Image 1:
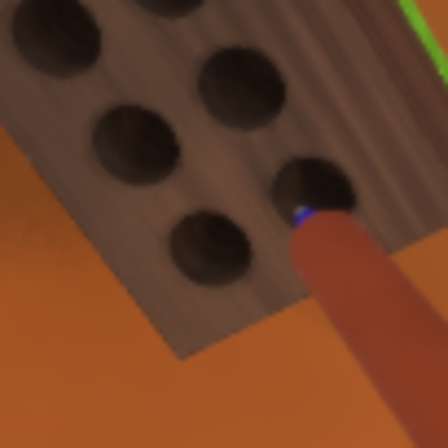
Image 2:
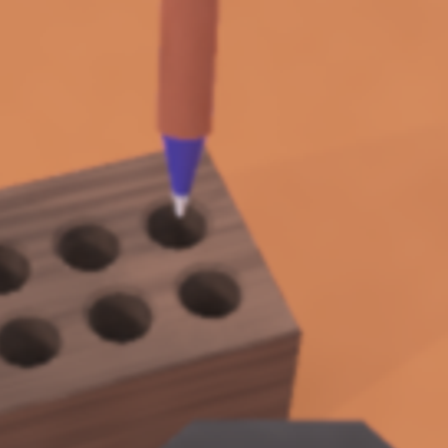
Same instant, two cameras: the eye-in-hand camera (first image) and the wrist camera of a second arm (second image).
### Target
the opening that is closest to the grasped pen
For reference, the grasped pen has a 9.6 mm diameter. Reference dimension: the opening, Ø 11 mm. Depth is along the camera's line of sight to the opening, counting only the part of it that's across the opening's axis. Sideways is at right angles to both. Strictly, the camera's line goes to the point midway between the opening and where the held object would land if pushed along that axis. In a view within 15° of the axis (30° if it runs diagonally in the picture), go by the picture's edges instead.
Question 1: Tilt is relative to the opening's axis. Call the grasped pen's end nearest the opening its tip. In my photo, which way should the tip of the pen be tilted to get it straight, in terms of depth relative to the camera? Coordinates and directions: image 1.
Toward the camera
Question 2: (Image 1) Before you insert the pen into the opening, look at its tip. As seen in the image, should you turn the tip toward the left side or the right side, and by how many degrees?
The right side, 18 degrees
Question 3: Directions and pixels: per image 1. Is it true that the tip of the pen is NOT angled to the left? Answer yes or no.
no
